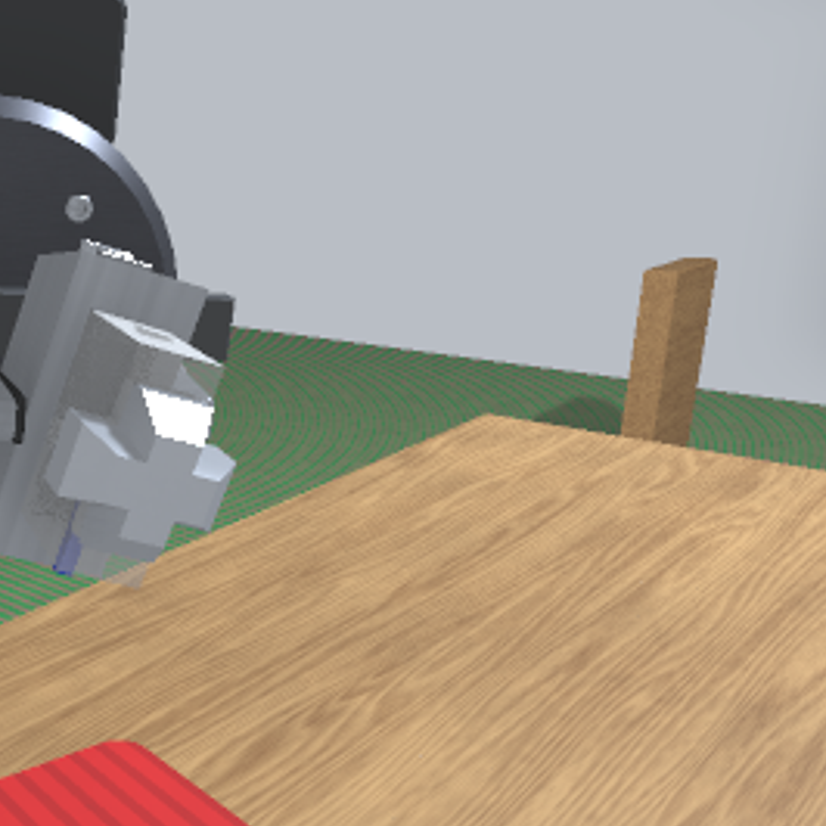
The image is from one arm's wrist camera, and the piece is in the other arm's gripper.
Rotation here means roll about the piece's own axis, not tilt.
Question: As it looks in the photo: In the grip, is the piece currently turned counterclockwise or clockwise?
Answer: clockwise
